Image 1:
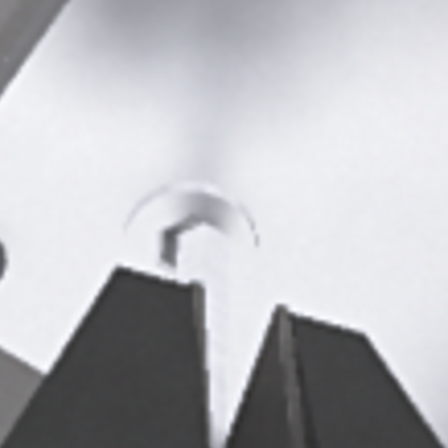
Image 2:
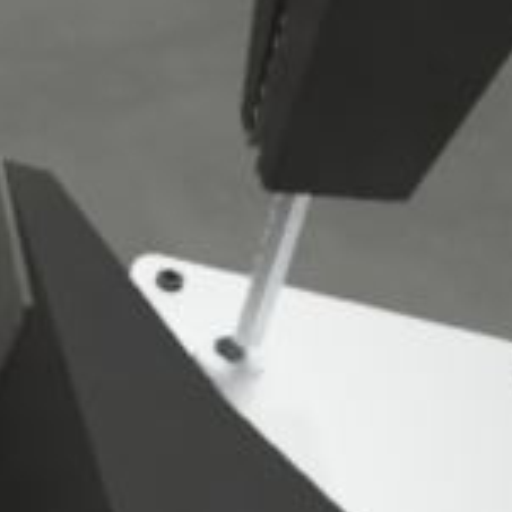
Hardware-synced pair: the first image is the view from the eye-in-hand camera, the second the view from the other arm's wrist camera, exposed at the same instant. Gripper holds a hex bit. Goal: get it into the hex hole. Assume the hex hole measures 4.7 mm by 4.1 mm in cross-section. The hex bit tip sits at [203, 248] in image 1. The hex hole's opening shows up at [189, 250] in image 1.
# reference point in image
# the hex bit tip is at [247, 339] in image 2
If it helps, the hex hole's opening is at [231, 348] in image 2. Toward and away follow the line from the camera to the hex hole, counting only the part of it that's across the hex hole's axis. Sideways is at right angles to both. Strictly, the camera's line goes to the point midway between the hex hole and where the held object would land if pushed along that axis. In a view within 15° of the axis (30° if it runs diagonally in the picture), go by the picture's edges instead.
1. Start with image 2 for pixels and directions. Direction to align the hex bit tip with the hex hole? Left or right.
Left
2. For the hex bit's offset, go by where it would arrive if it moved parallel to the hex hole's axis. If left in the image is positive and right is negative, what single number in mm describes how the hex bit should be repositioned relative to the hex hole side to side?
+1.7 mm
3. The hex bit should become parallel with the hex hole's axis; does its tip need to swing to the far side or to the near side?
Far side
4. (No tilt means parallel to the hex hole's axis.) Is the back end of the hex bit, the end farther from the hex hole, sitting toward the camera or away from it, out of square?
Away from it
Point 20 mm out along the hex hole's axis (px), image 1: [189, 386]
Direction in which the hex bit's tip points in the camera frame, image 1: [0.05, -0.43, 0.90]
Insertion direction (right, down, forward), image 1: [0.02, -0.48, 0.88]
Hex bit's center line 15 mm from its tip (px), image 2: [275, 253]
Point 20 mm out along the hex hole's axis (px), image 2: [262, 237]
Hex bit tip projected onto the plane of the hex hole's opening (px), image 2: [243, 352]
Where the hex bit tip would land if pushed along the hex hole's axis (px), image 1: [203, 233]
